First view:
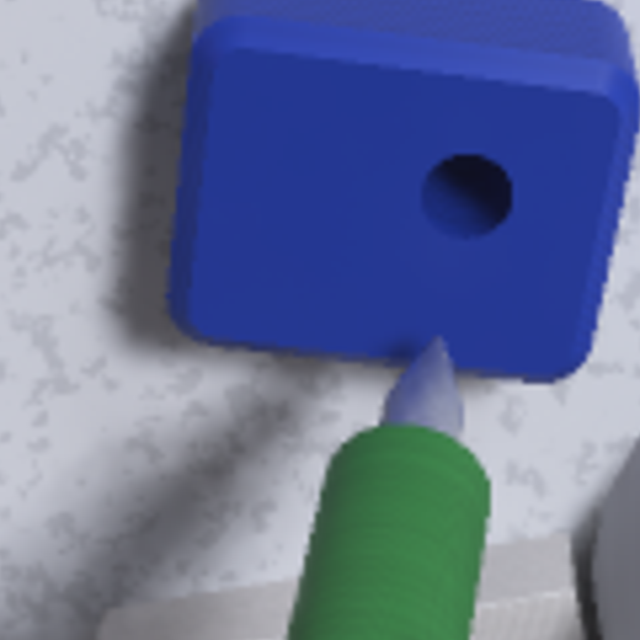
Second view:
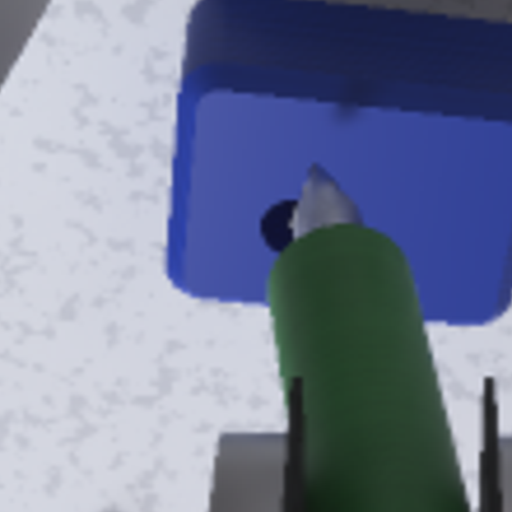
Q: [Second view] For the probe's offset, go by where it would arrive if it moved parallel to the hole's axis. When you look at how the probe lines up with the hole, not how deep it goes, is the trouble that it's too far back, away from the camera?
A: No

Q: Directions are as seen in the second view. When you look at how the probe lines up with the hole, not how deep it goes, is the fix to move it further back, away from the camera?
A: Yes

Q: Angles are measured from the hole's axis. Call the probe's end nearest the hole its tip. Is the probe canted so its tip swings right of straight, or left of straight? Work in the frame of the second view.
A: Left

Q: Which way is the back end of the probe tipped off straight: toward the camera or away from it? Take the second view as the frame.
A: The back end is tipped toward the camera.

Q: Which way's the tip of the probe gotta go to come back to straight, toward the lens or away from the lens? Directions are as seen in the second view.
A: Toward

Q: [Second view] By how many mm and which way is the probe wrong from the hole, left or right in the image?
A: 1.3 mm right
